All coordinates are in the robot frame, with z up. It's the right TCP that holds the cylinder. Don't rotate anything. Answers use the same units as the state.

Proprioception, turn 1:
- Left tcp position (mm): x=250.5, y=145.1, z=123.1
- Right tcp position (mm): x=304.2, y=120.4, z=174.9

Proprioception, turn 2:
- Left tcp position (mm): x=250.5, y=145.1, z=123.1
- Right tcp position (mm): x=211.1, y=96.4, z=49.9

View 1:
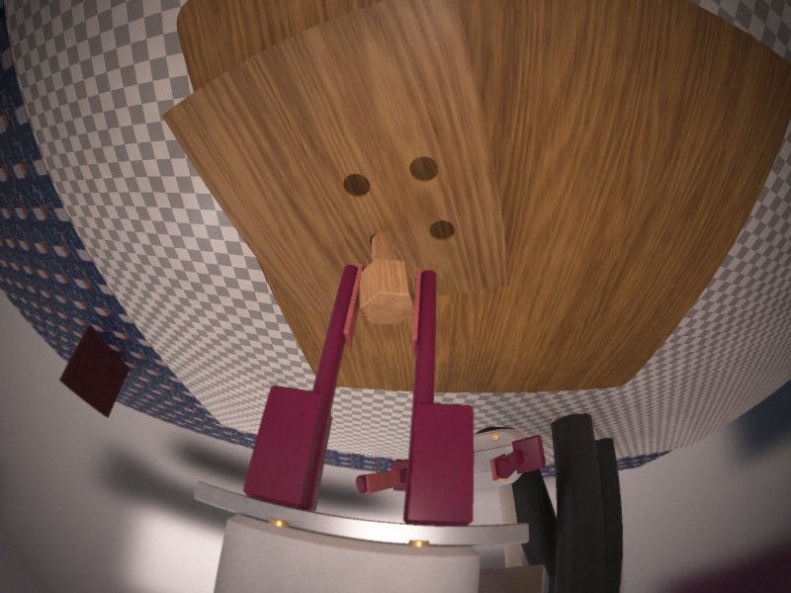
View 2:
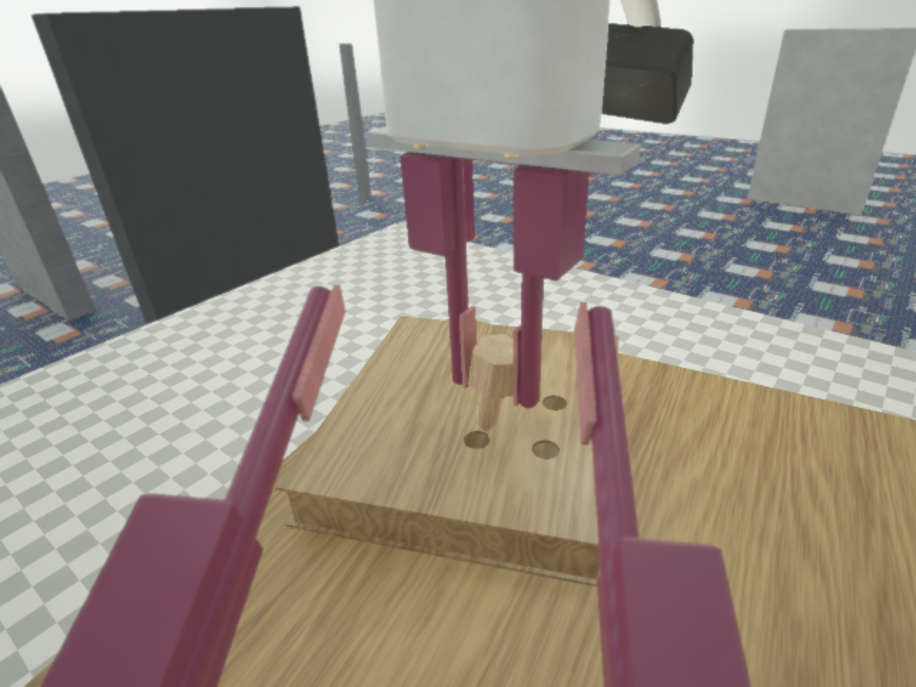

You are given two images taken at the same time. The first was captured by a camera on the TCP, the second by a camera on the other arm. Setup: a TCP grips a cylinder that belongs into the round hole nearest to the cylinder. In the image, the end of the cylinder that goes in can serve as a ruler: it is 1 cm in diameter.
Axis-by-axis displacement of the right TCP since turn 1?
x=-93.1, y=-24.0, z=-125.0

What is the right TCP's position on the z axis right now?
49.9
